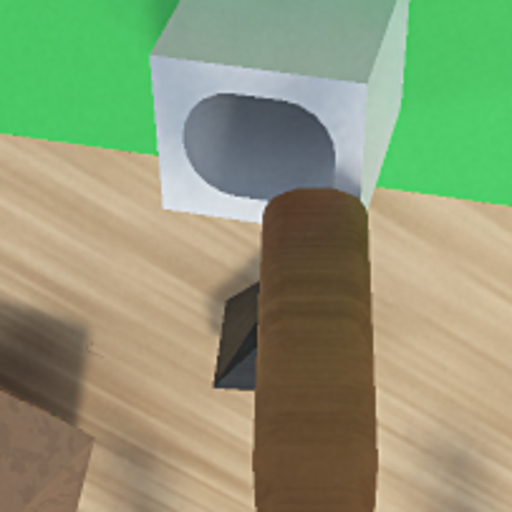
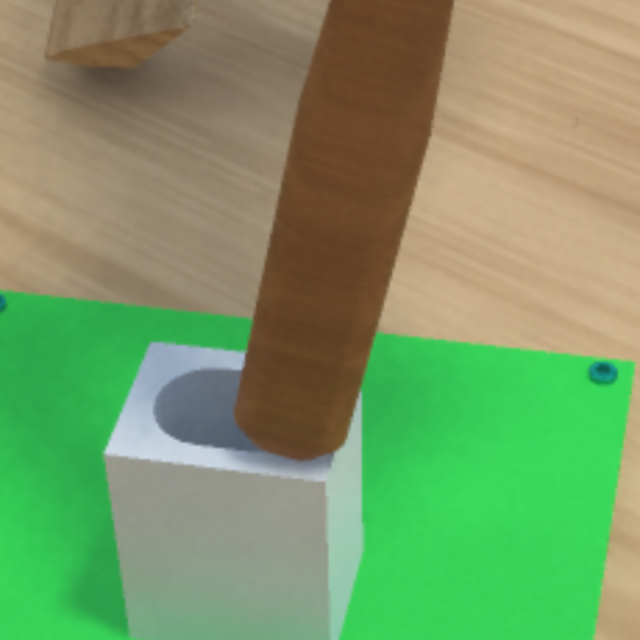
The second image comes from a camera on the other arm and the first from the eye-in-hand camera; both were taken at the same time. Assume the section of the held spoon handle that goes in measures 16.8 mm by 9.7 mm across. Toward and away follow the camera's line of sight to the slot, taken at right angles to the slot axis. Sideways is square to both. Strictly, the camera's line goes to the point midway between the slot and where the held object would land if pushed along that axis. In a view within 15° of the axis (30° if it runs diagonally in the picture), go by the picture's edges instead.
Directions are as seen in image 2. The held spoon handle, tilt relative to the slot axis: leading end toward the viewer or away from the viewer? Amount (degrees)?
Away, 4°
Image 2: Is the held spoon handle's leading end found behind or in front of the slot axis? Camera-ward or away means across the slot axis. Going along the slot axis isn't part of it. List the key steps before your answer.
Image 2: leading end at [285, 442], slot at [234, 408]
Image 1: leading end at [315, 204], slot at [258, 150]
Let g be the gap along the axis, d the offset away from image 2's camera, and s the offset to the right in image 2
s ≈ 7.2 mm
In image 2 it looks -5.4 mm out along the axis: 0.75 g + 0.66 d - 0.01 s = -5.4
In image 1 it looks 3.3 mm out along the axis: 0.57 g - 0.66 d - 0.5 s = 3.3
Solving: g = 1.2 mm, d = -9.4 mm
Answer: In front
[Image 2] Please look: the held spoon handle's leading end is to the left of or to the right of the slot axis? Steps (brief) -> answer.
Leading end at [285, 442], slot at [234, 408]
Gap along the axis ≈ 1.2 mm
Pushed straight in, it lands at [286, 448]
Its miss has a component of 48.6 px to the right
Scale that way ≈ 6.78 px/mm
Offset = 48.6 / 6.78 = 7.2 mm
Answer: Right
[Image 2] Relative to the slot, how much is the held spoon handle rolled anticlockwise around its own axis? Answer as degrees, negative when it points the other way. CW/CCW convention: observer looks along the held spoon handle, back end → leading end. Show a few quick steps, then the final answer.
Across its leading end, its midline runs from [252, 433] to [318, 451]
Matched to the slot, that would run from [252, 433] to [318, 452]
So it's rolled about 1° anticlockwise
Answer: 1
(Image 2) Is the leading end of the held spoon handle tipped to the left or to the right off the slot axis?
Left
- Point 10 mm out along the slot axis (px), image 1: [243, 186]
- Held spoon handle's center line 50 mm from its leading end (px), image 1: [315, 423]
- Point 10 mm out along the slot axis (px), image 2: [231, 357]
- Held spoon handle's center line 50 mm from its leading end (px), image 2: [352, 168]
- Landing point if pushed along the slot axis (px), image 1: [316, 199]
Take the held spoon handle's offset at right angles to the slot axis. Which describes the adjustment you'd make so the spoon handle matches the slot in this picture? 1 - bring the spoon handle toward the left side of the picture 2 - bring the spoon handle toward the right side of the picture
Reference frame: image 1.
1
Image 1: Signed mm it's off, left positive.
-11.3 mm
